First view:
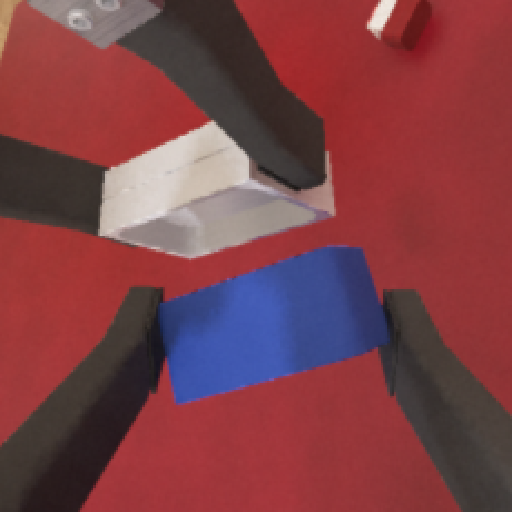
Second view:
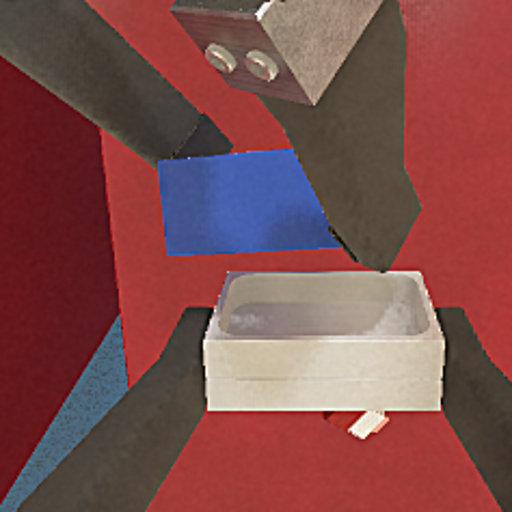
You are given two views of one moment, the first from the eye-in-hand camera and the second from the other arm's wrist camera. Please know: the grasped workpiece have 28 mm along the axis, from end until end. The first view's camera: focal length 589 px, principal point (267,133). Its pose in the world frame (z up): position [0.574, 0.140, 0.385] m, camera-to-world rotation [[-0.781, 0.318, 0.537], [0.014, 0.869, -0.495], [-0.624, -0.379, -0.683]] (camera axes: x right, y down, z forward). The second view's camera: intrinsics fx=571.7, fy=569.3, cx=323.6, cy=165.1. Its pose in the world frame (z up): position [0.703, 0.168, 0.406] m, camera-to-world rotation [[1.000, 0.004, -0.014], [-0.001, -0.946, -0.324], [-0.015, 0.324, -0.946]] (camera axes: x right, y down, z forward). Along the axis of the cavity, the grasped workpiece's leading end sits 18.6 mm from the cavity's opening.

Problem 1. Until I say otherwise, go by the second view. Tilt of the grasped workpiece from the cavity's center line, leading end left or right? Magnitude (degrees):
4.6 deg right

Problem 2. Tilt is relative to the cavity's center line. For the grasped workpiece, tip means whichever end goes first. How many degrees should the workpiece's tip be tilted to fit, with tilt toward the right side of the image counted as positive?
-4.6°

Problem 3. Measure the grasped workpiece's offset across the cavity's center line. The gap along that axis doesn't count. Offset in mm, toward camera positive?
-5 mm

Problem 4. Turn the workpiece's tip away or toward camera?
away

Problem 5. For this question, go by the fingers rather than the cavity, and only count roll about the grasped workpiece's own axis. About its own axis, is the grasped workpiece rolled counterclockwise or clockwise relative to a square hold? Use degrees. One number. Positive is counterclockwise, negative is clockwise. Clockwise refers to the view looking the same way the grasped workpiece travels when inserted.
26.5

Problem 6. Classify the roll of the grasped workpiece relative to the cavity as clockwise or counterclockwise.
Clockwise
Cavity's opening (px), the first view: (214,226)
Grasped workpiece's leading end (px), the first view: (260,276)
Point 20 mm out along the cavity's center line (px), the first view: (214,287)
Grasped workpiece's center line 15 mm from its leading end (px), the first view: (273,326)
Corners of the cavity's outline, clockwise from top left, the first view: (109,235), (248,184), (324,216), (190,256)
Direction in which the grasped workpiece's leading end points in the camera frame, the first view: [-0.27, -0.91, 0.33]
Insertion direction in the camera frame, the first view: [-0.04, -0.88, 0.47]
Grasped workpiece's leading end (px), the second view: (275,240)
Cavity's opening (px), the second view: (324,301)
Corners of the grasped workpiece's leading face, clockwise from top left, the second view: (158,257), (208,235), (378,225), (363,246)
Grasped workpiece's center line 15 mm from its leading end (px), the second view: (270,192)
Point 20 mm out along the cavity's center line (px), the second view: (324,242)
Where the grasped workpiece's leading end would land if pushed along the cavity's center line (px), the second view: (276,294)
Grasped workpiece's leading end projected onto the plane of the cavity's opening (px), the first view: (258,218)

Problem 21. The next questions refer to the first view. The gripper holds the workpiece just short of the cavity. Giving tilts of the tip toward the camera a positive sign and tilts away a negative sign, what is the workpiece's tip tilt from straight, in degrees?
+7.3°

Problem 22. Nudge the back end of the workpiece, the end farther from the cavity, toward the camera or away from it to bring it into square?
Toward the camera

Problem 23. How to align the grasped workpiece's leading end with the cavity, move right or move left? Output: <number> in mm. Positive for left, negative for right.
14

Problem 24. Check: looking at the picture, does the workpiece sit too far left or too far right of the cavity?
Too far right
